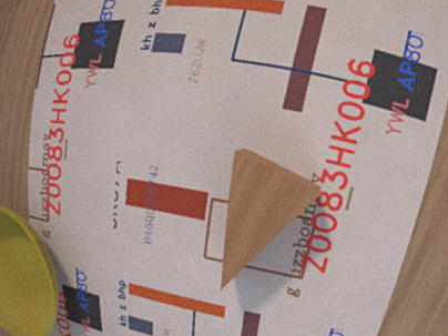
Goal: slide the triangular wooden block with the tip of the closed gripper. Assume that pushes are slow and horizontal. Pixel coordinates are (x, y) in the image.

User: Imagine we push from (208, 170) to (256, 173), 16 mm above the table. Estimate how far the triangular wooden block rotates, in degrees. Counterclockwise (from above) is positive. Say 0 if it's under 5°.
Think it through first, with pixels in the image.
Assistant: In the image, it goes mostly right.
The center of mass is at (260, 208).
The push's line passes above the center of mass.
Pushing right, above the center of mass, turns it clockwise.
Answer: -24
